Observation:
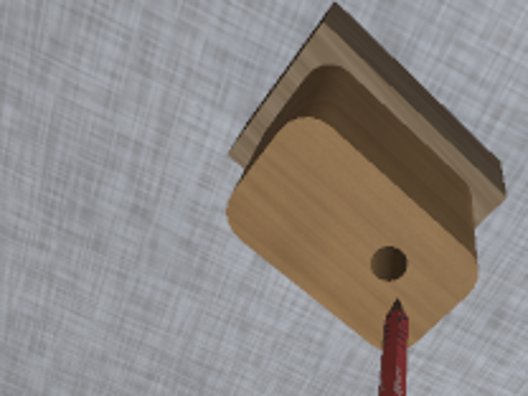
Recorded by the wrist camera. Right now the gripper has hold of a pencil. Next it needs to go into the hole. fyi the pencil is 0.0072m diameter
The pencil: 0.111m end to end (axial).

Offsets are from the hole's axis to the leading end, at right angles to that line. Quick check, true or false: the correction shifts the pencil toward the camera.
True

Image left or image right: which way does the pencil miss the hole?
Image right
